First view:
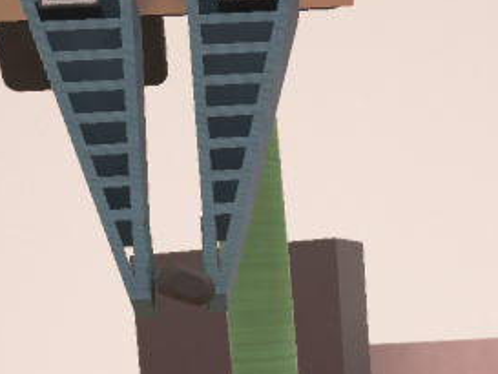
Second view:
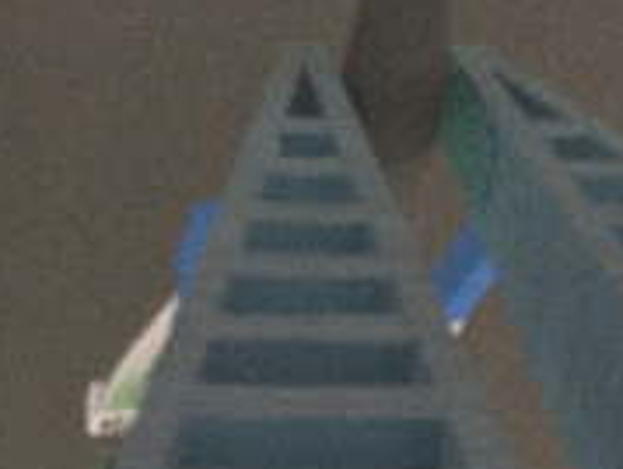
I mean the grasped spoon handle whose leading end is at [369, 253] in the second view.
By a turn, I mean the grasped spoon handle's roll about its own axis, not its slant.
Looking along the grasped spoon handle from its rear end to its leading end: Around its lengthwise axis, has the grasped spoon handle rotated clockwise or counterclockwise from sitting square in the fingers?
Counterclockwise
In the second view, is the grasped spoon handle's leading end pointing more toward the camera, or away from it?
Away
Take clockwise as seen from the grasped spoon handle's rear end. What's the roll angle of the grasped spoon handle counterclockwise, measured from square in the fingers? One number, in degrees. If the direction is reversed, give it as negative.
+23
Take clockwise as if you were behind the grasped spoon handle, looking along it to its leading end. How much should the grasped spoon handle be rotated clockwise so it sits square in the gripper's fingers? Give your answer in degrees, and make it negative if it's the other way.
+23
